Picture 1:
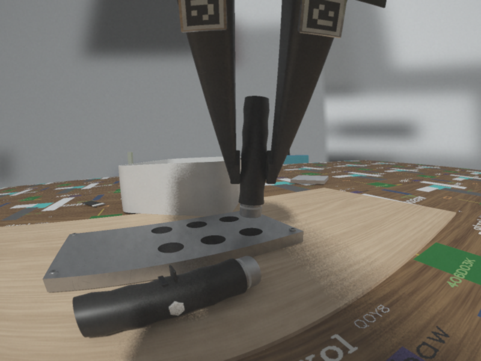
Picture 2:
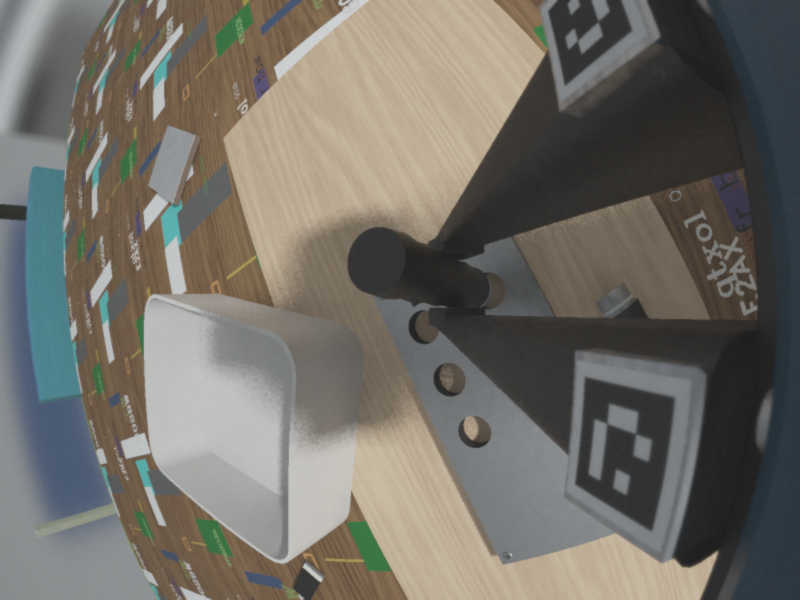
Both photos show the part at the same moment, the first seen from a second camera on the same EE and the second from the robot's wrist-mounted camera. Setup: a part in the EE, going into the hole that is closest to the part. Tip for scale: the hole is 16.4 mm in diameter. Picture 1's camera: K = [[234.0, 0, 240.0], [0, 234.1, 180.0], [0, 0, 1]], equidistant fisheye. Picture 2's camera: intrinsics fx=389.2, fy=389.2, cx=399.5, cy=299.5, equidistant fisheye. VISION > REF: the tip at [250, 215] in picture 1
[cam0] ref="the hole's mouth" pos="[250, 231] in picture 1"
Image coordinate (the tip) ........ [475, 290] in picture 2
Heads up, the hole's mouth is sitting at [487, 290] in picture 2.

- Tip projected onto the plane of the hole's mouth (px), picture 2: [482, 290]
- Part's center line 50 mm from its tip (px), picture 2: [426, 275]
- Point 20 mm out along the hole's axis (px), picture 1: [250, 203]
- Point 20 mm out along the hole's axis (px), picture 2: [474, 290]
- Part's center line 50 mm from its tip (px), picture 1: [254, 141]
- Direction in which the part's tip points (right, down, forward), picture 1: [-0.05, 0.99, 0.13]

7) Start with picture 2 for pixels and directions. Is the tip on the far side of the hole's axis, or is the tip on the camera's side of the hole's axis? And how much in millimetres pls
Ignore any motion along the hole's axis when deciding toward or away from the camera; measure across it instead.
Far side, 2.5 mm

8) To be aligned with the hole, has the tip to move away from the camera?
No
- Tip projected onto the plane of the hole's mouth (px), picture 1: [250, 230]

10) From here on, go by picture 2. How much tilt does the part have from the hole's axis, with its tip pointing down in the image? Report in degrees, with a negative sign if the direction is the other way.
5.0

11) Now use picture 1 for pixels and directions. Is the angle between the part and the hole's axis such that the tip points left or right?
Left

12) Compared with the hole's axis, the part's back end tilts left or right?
Right
